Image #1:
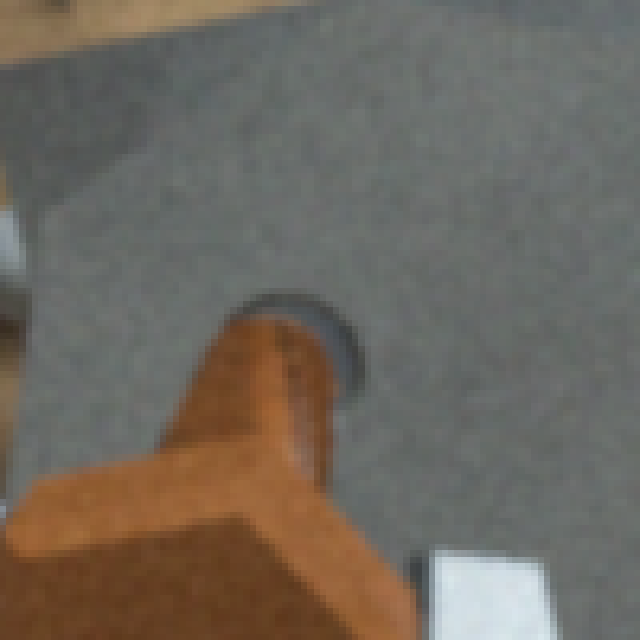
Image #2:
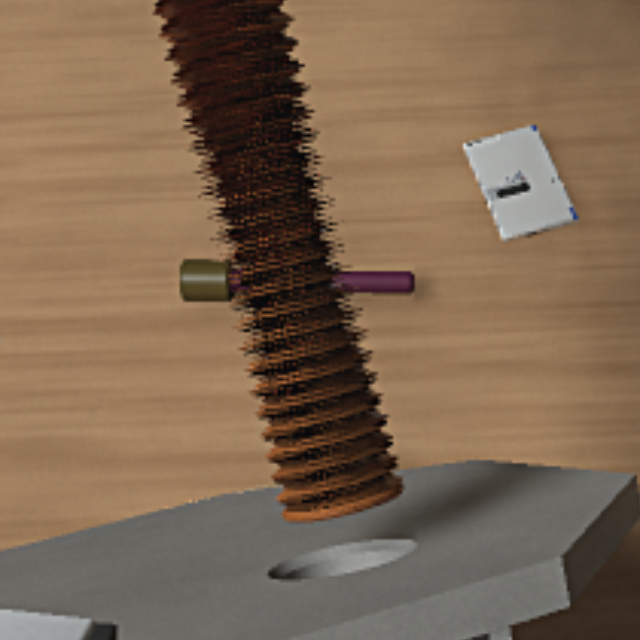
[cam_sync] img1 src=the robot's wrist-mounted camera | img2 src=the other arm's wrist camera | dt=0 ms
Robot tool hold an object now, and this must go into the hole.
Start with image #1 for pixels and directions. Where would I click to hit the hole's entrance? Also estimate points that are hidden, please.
(286, 370)
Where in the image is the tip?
(267, 381)
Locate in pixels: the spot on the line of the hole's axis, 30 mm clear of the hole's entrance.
(266, 420)
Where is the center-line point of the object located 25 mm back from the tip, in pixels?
(256, 421)
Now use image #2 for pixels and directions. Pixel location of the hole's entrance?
(342, 558)
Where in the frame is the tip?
(344, 505)
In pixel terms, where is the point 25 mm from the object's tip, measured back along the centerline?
(305, 347)
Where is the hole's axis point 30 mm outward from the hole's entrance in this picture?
(304, 368)
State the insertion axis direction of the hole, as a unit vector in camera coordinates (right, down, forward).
[0.18, 0.97, 0.16]
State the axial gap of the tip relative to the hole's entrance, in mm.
8
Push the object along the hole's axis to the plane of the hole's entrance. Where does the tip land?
(354, 557)
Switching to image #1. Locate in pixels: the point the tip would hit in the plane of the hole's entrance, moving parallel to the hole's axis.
(273, 368)
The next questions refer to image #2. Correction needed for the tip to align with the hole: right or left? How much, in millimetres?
2 mm left
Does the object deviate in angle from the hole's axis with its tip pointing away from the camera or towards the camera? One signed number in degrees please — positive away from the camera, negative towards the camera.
0
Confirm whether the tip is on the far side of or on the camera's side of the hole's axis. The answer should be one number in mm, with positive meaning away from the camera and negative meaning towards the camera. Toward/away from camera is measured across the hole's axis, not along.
-1
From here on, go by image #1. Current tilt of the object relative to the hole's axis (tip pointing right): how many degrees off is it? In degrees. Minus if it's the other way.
-2
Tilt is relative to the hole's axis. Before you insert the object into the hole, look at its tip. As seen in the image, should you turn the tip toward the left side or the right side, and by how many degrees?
The right side, 2 degrees
